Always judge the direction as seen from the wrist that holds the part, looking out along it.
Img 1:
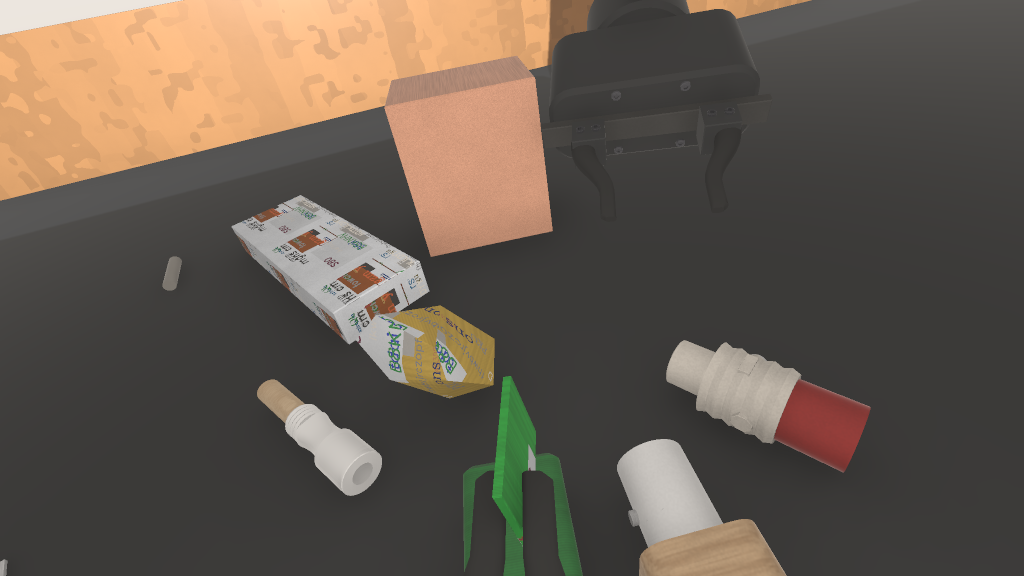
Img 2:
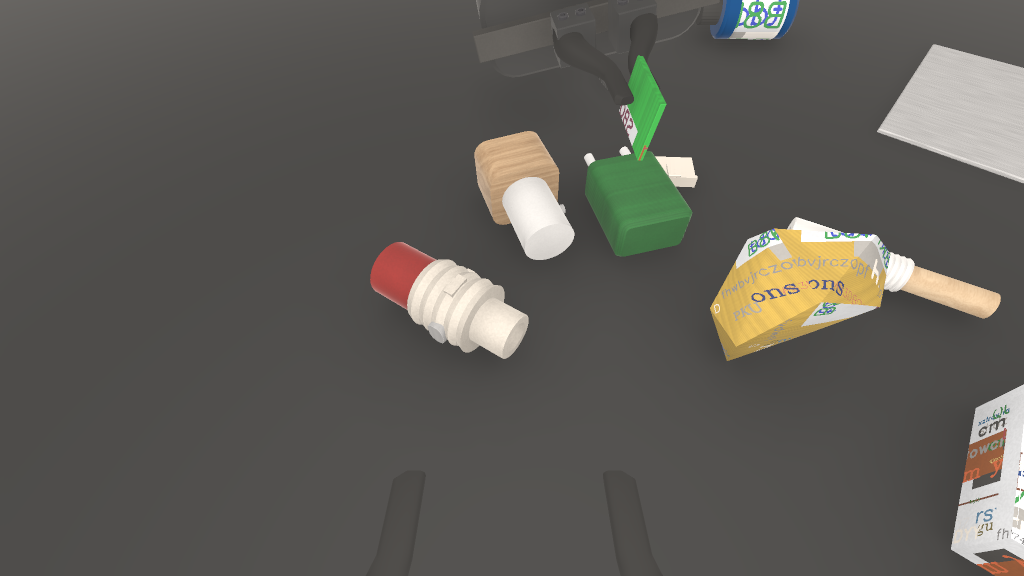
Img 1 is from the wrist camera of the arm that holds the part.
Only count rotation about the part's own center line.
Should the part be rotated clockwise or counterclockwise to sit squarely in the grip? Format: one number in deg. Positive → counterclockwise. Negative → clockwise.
-17.0
